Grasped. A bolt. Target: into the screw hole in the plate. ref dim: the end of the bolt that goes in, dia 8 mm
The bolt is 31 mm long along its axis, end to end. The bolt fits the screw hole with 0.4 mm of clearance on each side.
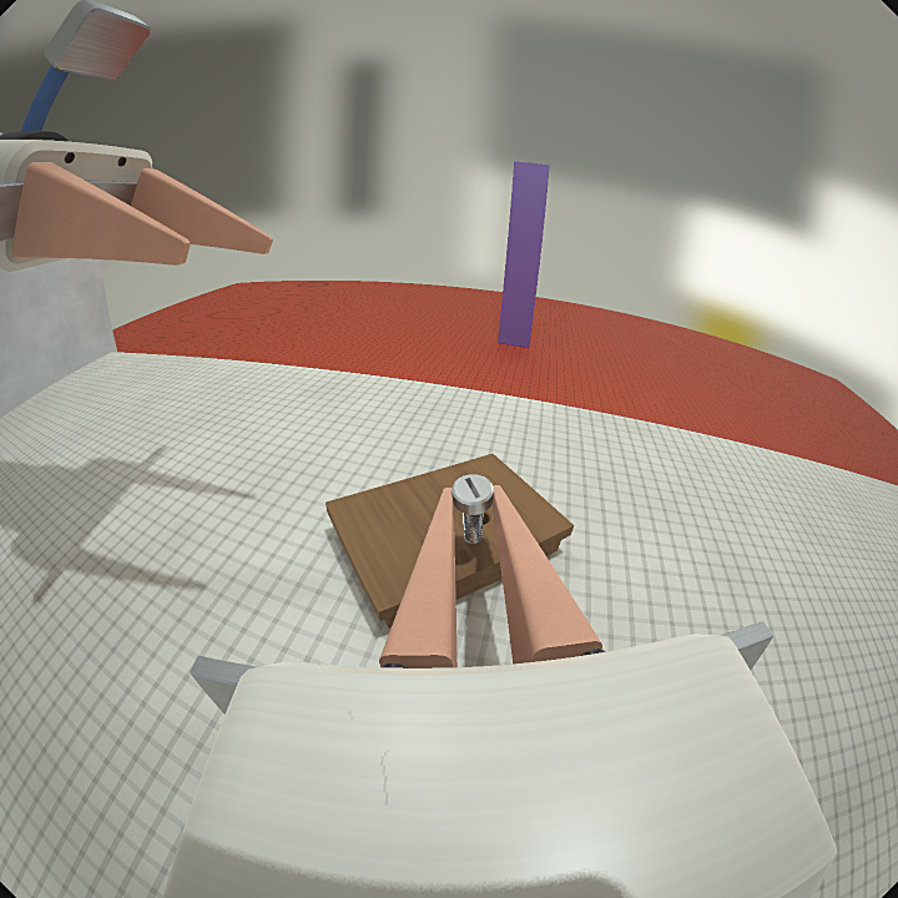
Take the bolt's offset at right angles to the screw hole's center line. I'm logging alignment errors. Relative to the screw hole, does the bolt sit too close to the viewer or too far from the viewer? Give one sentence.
It sits too close to the viewer.
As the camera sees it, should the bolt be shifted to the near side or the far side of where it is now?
the far side
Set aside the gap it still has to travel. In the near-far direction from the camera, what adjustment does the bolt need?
Move it farther from the camera.
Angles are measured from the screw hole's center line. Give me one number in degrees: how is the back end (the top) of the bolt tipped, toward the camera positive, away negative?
+10°
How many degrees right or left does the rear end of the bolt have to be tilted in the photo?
5° right.
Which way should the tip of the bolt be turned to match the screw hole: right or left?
Left
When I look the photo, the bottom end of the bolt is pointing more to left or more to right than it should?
right
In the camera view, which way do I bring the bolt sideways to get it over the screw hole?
To the right
